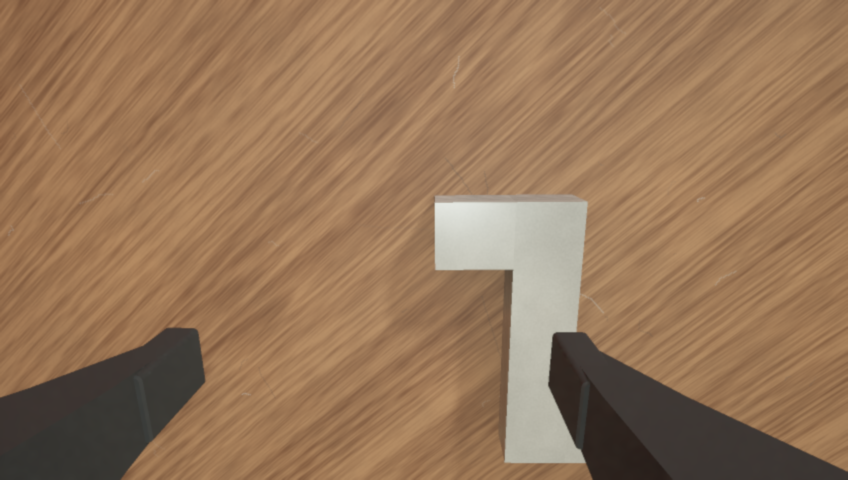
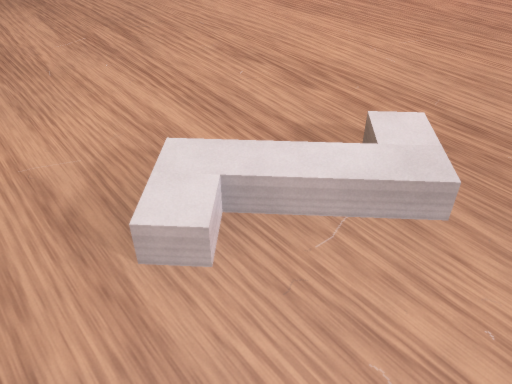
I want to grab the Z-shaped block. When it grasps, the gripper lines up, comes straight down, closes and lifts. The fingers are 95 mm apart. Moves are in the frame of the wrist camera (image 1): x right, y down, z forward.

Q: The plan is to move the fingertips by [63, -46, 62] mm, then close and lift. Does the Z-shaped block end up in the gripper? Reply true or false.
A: true

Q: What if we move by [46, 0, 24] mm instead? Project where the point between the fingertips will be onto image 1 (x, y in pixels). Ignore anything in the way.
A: [523, 337]

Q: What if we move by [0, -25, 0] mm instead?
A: [375, 265]

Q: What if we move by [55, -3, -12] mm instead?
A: [592, 357]
